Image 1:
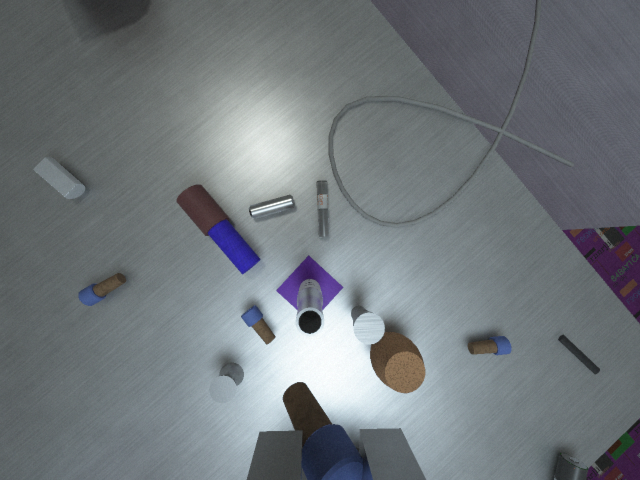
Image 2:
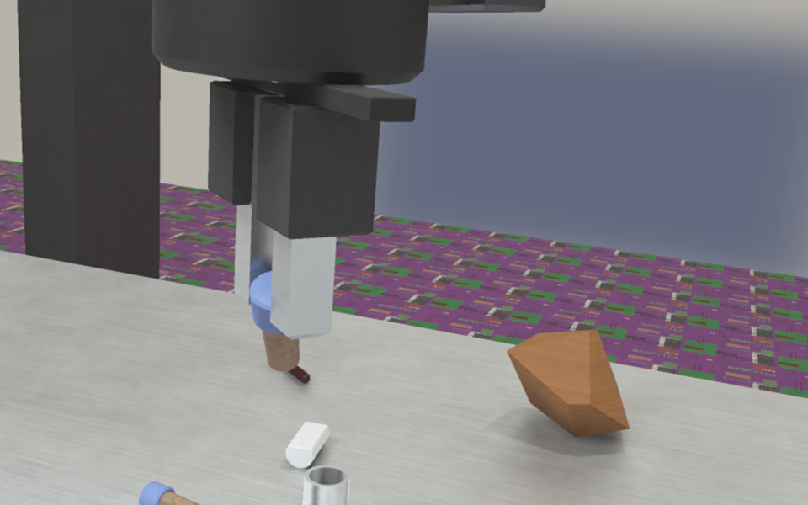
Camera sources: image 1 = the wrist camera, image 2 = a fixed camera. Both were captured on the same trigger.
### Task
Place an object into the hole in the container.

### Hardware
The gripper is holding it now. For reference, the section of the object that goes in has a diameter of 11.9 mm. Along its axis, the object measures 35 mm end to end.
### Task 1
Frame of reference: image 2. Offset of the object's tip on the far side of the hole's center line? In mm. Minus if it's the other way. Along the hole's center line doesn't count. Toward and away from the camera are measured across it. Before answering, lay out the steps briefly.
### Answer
Image 2: tip at (283, 358), hole at (327, 476)
Image 1: tip at (295, 393), hole at (310, 322)
Let g be the gap along the axis, d the offset away from image 2's camera, and s the offset to the right in image 2
s ≈ -16.8 mm
In image 2 it looks 37.7 mm out along the axis: 0.88 g + 0.47 d + 0.01 s = 37.7
In image 1 it looks -5.8 mm across the axis (right is positive): -0.9 d + 0.44 s = -5.8
Solving: g = 44.0 mm, d = -1.8 mm
Final answer: -1.8
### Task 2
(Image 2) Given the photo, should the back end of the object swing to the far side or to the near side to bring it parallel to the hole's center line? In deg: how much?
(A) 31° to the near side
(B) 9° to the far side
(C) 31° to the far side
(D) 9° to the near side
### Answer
C
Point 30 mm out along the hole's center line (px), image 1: (310, 340)
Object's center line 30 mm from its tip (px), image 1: (333, 465)
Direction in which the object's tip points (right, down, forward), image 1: [-0.47, -0.26, 0.84]
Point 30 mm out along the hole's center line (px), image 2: (331, 397)
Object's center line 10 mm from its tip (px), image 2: (281, 340)
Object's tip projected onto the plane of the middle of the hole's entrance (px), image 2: (278, 477)
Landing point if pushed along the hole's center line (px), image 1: (299, 351)
